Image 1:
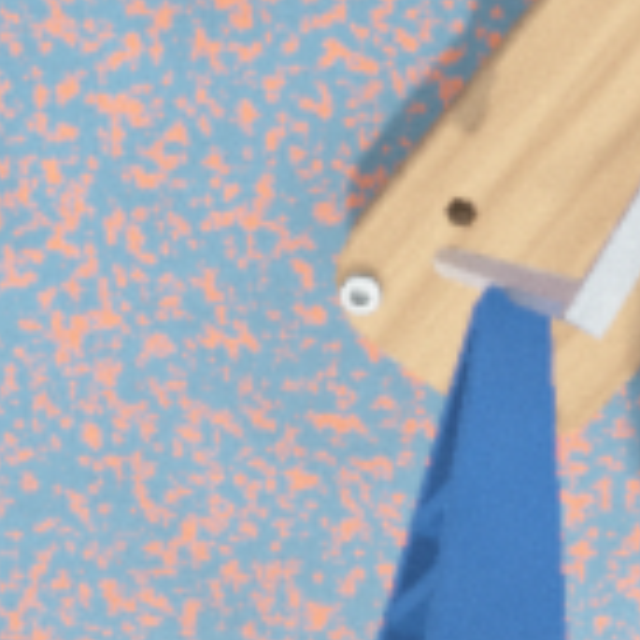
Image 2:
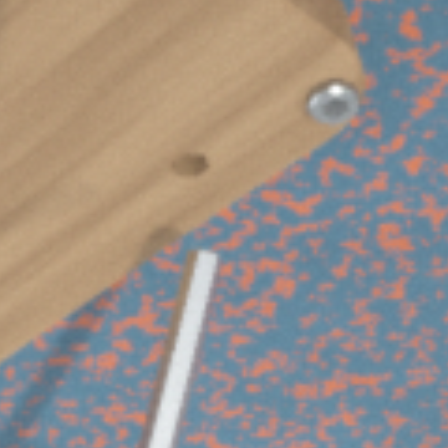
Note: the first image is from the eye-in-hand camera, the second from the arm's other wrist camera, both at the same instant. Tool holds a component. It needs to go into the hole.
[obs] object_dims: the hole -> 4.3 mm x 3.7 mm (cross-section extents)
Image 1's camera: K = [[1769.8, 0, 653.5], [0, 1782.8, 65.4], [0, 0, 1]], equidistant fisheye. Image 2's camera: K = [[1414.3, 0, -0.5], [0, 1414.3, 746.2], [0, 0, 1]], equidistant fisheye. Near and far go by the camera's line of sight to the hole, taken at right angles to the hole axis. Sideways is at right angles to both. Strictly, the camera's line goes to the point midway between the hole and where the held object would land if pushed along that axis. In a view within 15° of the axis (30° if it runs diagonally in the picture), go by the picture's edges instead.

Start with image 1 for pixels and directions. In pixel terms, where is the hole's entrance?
[461, 212]
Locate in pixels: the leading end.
[446, 260]
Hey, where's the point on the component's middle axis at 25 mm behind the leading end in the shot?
[481, 271]
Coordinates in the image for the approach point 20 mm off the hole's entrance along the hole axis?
[437, 282]
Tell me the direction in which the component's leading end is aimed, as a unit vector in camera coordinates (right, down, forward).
[-0.26, 0.06, 0.96]
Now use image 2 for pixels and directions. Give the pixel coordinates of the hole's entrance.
[190, 165]
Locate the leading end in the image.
[206, 254]
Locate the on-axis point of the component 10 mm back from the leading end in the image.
[182, 347]
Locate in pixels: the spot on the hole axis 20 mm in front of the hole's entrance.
[214, 317]
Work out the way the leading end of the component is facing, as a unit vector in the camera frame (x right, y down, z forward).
[0.25, -0.97, -0.06]
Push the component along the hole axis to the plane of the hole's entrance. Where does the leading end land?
[191, 161]
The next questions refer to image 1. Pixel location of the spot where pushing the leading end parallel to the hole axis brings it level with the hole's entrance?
[461, 217]
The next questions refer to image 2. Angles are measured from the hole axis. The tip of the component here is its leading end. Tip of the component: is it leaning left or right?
Right.
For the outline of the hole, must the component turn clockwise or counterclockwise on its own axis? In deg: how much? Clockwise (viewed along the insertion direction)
Unclear from this view: somewhere between 15° clockwise and 23° counterclockwise. A closer look or another angle would help.
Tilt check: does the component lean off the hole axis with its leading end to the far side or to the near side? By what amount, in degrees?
18° to the near side
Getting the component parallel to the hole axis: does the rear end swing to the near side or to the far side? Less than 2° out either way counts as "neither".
near side
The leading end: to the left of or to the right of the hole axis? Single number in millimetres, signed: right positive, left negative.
0
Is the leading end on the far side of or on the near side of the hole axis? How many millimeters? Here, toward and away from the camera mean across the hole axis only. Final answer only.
1 mm to the near side
